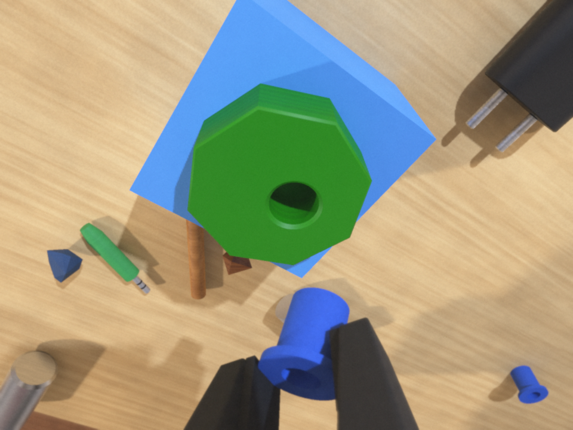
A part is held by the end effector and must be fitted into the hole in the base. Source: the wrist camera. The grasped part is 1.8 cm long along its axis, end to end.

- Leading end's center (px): (320, 305)
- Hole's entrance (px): (294, 206)
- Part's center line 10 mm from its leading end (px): (310, 343)
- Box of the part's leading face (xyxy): [292, 287, 349, 322]
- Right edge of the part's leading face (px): (349, 311)
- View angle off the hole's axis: 33.6 deg
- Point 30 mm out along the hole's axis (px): (298, 279)
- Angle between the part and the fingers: 20.6 deg
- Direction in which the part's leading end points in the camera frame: [0.28, -0.68, 0.68]
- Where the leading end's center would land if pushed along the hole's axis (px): (311, 228)
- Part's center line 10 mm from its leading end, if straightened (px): (324, 340)
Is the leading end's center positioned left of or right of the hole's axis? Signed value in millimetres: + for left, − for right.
-4.6
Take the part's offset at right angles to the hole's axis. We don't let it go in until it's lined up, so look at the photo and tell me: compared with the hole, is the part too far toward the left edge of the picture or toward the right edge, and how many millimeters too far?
Toward the right edge, 4.6 mm
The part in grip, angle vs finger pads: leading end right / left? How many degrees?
19.7 deg right
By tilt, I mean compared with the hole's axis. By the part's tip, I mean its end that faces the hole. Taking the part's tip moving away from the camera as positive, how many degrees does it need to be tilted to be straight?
8.4°
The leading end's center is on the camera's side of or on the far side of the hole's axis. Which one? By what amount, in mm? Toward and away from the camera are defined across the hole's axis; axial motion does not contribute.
8.4 mm to the far side
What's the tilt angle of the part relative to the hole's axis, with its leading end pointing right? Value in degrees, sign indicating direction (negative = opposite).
17.9
